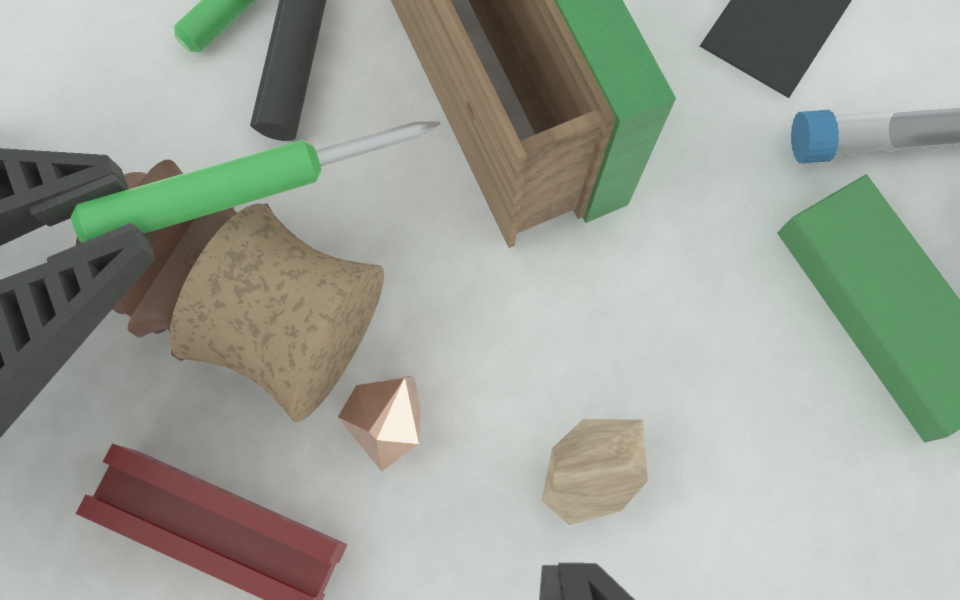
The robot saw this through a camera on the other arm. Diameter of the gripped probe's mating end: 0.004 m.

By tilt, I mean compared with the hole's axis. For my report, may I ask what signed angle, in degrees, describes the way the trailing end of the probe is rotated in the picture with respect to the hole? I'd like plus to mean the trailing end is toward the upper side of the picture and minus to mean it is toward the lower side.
+5.5°
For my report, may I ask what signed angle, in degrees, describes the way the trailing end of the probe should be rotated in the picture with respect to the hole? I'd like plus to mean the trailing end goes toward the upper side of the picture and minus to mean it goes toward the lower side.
-5.5°
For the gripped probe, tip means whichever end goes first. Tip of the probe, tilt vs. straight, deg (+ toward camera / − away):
-4.0°
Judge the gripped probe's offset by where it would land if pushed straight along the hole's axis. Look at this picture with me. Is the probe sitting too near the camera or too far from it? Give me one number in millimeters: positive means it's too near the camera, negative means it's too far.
+6.6 mm
